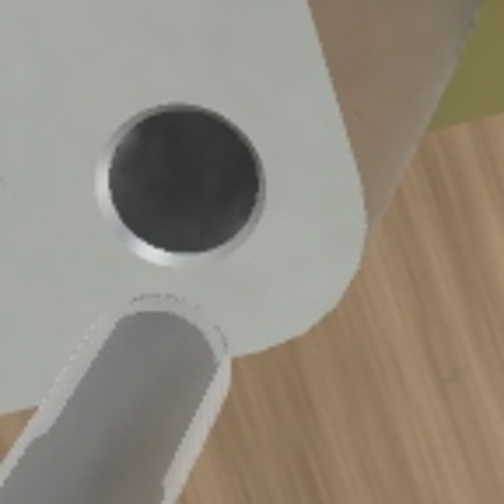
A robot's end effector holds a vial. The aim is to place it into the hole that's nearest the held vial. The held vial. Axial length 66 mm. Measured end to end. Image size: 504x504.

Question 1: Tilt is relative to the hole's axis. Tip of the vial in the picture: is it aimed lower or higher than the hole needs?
lower
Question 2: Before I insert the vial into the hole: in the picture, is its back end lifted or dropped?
Lifted
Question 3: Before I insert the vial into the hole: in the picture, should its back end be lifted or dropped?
Dropped
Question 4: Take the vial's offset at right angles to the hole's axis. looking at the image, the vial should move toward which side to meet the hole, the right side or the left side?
the left side
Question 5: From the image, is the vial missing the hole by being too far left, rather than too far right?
No
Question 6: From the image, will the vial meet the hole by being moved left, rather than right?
Yes
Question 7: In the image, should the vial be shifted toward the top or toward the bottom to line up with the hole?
Toward the bottom
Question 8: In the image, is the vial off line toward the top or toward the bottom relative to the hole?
Toward the top
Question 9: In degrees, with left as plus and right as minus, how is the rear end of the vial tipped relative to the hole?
-4°
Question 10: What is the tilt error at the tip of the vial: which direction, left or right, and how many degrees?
Left, 4°
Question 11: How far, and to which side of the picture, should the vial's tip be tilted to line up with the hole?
4° to the right
